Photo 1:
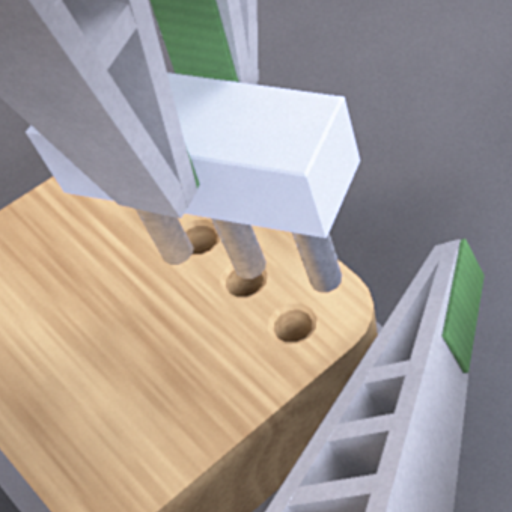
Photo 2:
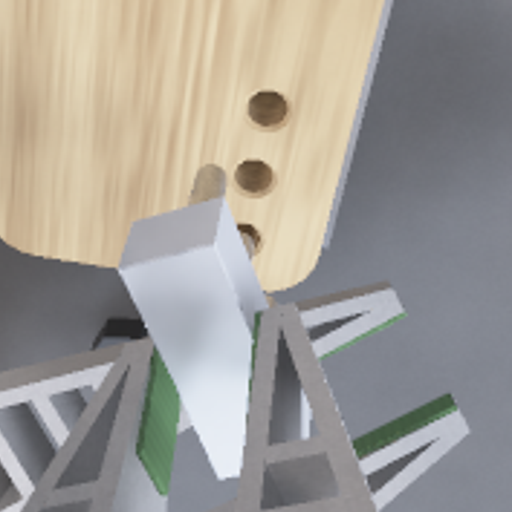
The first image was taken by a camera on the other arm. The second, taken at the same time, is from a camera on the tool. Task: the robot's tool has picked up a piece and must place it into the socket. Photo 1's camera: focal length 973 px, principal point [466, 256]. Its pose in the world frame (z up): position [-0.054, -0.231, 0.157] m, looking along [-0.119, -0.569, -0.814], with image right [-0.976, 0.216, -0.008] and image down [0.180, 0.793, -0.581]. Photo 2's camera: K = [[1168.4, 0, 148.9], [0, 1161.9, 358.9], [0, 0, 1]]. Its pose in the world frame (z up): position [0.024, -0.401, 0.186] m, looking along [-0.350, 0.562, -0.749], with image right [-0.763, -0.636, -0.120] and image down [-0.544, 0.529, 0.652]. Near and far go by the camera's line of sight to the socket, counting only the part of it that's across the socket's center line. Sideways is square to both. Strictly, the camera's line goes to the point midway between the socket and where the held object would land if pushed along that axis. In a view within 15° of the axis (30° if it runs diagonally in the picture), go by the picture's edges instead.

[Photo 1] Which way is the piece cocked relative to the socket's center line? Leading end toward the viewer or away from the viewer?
Toward

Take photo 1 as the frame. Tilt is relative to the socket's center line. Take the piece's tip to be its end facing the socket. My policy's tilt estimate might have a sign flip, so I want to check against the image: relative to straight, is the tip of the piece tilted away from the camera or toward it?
The tip is tilted toward the camera.

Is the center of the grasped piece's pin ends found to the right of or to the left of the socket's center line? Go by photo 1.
Right

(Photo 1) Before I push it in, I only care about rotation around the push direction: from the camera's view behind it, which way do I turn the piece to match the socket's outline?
Clockwise

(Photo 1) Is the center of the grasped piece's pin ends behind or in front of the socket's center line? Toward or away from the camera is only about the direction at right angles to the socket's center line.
In front

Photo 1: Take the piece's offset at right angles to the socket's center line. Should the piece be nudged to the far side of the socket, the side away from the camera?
Yes
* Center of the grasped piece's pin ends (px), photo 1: [250, 265]
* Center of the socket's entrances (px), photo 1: [243, 279]
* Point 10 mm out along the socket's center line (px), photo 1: [230, 241]
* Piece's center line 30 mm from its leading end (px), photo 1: [188, 123]
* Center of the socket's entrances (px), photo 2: [253, 178]
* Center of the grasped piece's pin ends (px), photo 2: [238, 245]
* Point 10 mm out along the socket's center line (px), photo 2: [249, 214]
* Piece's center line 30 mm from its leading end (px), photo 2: [218, 362]
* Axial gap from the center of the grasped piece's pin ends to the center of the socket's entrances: 1.0 cm
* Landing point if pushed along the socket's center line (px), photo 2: [242, 208]
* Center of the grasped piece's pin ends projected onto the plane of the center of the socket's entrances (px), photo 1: [262, 303]

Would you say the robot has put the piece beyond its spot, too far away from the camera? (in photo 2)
Yes

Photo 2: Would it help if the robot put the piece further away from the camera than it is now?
No
